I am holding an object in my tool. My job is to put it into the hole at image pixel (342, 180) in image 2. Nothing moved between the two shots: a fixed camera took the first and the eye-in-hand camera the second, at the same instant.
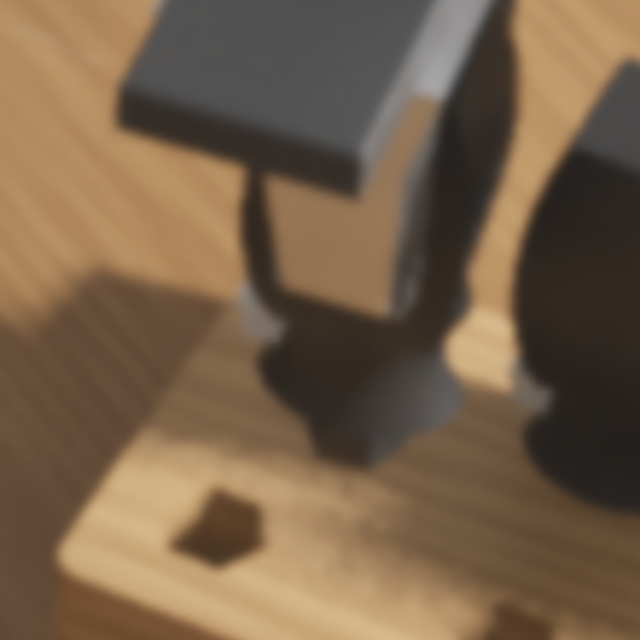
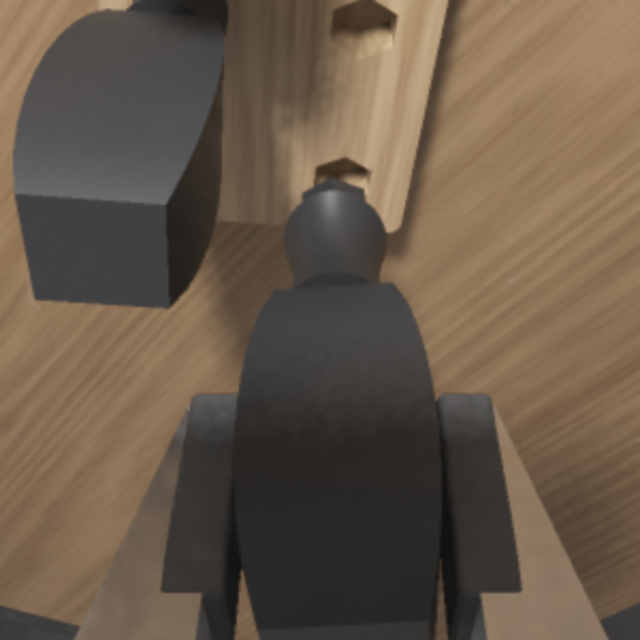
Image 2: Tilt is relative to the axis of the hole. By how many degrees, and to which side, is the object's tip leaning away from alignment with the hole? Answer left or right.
2 degrees, left

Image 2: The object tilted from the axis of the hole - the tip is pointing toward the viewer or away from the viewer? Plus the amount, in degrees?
0°

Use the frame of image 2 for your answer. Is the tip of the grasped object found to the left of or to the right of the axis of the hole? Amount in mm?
left, 1.3 mm

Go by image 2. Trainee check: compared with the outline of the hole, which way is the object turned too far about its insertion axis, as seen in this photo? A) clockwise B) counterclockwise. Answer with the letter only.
B

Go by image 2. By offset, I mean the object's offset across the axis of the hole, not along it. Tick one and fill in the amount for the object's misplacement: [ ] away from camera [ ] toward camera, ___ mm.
Toward camera, 13.8 mm

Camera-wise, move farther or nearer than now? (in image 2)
Farther
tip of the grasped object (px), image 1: (354, 433)
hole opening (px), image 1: (215, 527)
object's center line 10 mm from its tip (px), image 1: (361, 370)
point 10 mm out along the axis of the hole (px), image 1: (220, 465)
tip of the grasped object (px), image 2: (334, 202)
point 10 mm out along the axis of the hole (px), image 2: (342, 219)
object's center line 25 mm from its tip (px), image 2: (338, 338)
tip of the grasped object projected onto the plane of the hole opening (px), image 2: (335, 124)
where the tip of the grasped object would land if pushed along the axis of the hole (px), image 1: (340, 557)

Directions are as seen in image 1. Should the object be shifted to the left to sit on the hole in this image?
Yes

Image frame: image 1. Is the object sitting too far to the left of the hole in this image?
No
